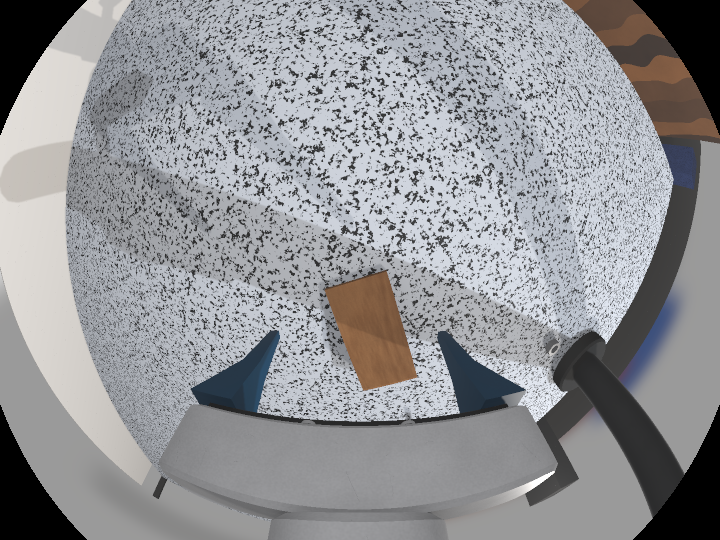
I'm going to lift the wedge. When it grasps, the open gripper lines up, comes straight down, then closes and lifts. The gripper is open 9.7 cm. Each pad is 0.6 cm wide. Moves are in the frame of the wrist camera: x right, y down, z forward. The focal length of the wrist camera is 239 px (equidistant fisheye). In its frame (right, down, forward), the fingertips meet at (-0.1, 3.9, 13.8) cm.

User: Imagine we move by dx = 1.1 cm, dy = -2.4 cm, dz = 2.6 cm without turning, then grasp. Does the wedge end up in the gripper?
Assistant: No

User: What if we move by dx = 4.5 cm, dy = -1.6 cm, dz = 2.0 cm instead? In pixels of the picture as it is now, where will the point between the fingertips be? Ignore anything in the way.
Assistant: (425, 304)

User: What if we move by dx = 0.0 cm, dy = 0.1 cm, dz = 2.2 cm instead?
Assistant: (358, 329)
